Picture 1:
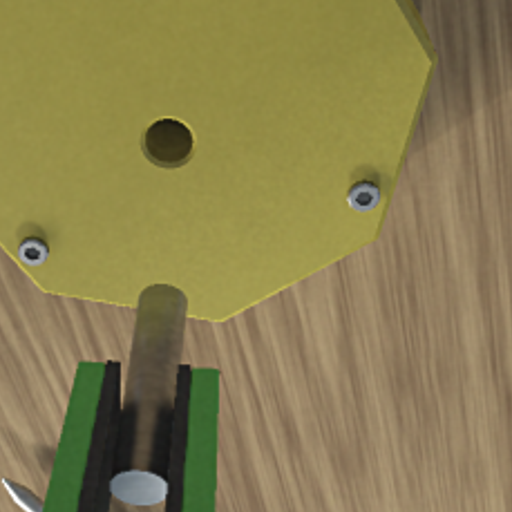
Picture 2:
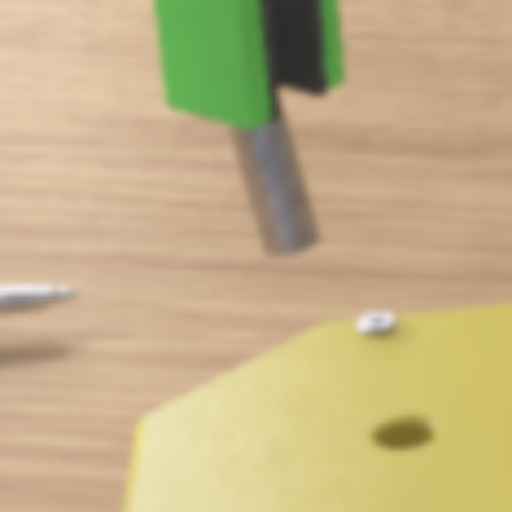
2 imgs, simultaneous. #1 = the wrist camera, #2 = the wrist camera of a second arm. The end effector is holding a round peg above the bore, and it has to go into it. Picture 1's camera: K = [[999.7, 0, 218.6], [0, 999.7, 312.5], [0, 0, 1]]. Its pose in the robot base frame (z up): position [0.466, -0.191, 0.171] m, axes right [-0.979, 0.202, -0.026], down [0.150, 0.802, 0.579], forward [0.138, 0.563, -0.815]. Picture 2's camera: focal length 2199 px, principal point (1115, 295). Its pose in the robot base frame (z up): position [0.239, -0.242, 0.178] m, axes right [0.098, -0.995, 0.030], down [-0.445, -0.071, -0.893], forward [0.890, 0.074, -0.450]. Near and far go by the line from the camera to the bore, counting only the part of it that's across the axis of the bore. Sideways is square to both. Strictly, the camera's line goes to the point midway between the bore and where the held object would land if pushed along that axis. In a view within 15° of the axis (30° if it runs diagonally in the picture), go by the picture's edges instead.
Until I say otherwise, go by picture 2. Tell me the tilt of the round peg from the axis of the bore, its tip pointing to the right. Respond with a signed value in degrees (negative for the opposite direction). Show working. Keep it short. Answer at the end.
Tip at (293, 245)
10 mm back along its center line: (272, 175)
If it were straight, that would be at (282, 177)
The difference has a component of 9.8 px to the left
At about 8.01 px/mm, that's 9.8 / 8.01 = 1.2 mm
Its back end leans asin(1.2 / 10) = 7° that way, so its tip points to the right
Final answer: +7
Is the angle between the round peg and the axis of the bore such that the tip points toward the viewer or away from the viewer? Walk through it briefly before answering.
Tip at (293, 245)
10 mm back along its center line: (272, 175)
If it were straight, that would be at (282, 177)
The difference has a component of 3.7 px away from the viewer
At about 2.93 px/mm, that's 3.7 / 2.93 = 1.3 mm
Its back end leans asin(1.3 / 10) = 7° that way, so its tip points toward the viewer
Final answer: toward
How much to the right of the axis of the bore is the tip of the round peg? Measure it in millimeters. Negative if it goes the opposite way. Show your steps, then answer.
Tip at (293, 245), bore at (405, 432)
Gap along the axis ≈ 26.5 mm
Pushed straight in, it lands at (319, 417)
Its miss has a component of 83.7 px to the left
Scale that way ≈ 7.57 px/mm
Offset = 83.7 / 7.57 = 11.1 mm
Final answer: -11.1
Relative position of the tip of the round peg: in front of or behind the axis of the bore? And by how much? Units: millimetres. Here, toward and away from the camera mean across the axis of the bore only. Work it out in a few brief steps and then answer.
Picture 2: tip at (293, 245), bore at (405, 432)
Picture 1: tip at (163, 301), bore at (168, 142)
Let g be the gap along the axis, d the offset away from picture 2's camera, and s the offset to the right in picture 2
s ≈ -11.1 mm
In picture 2 it looks 26.9 mm out along the axis: 0.87 g + 0.49 d + 0.01 s = 26.9
In picture 1 it looks 2.8 mm across the axis (right is positive): -0.67 d - 0.74 s = 2.8
Solving: g = 26.5 mm, d = 8.1 mm
Final answer: 8.1 mm behind
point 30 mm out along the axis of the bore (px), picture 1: (154, 236)
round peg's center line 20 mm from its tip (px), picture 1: (150, 404)
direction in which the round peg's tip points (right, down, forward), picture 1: [0.05, -0.71, 0.70]
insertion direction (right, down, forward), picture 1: [0.03, -0.58, 0.82]
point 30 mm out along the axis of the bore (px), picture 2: (379, 235)
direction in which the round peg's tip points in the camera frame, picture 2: [0.13, 0.92, 0.38]
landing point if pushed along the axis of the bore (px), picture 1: (174, 214)
